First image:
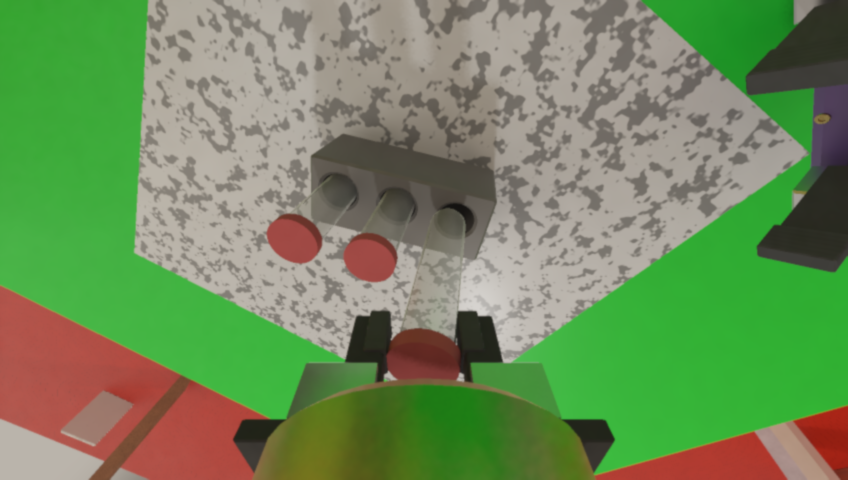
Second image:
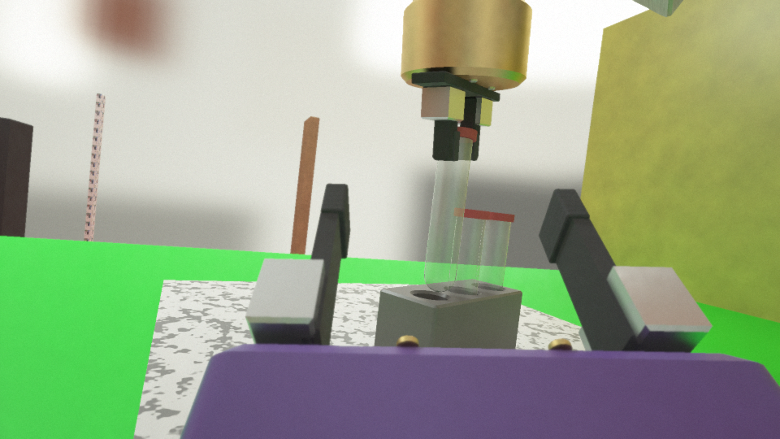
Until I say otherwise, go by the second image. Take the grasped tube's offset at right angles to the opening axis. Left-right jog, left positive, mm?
5.0 mm
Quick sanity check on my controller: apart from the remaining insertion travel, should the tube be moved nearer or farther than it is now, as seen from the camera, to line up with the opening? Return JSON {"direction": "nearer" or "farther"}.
{"direction": "nearer"}
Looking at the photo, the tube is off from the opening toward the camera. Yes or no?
No
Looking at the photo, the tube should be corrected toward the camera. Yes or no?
Yes
